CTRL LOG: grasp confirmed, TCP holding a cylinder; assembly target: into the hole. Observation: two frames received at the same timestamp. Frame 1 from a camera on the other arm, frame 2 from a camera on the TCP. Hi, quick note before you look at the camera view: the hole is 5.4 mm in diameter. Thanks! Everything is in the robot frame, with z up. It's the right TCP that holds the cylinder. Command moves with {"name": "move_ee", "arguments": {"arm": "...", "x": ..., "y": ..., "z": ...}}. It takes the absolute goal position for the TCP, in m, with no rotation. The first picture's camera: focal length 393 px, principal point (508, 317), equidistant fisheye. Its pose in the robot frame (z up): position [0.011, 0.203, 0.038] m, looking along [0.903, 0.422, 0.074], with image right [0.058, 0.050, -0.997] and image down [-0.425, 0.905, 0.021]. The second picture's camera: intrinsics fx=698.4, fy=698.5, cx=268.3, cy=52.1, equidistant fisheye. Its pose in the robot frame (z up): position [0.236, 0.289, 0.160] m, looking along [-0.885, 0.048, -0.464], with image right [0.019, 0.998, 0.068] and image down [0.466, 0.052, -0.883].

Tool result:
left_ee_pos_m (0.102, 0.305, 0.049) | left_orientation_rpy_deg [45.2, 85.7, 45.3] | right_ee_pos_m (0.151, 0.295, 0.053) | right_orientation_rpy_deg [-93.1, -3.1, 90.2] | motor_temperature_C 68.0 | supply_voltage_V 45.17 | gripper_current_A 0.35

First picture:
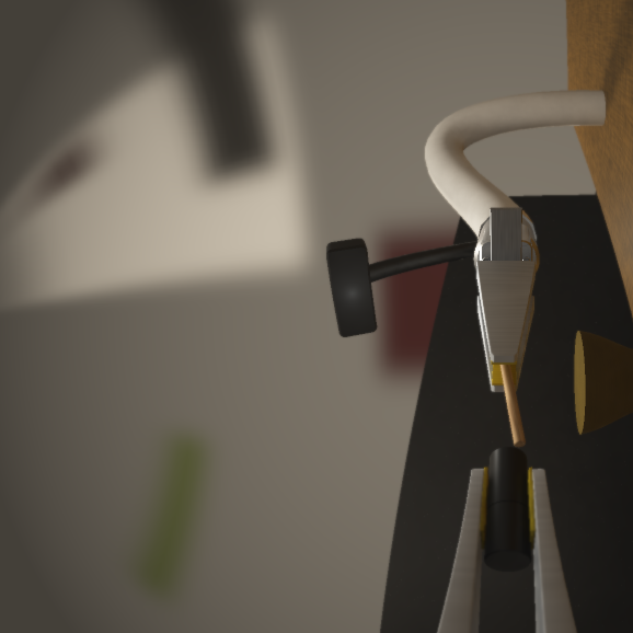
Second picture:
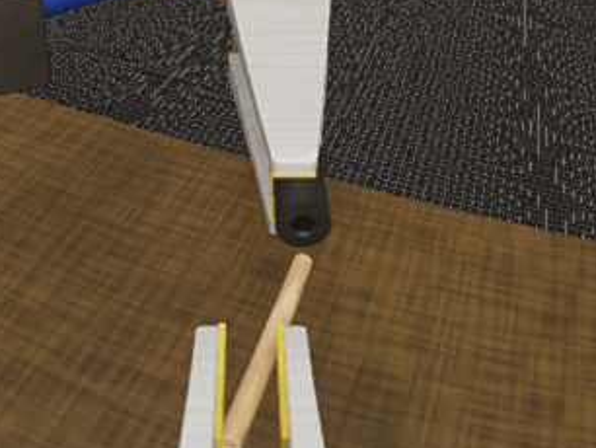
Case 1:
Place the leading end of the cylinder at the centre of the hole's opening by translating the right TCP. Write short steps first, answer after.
Now at (0.151, 0.295, 0.053)
Move by (-0.008, 0.000, 0.004)
x: 0.151 - 0.008 = 0.143
y: 0.295 + 0.000 = 0.295
z: 0.053 + 0.004 = 0.057
Final answer: {"name": "move_ee", "arguments": {"arm": "right", "x": 0.143, "y": 0.295, "z": 0.057}}

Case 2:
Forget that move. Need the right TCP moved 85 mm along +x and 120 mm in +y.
{"name": "move_ee", "arguments": {"arm": "right", "x": 0.236, "y": 0.415, "z": 0.053}}
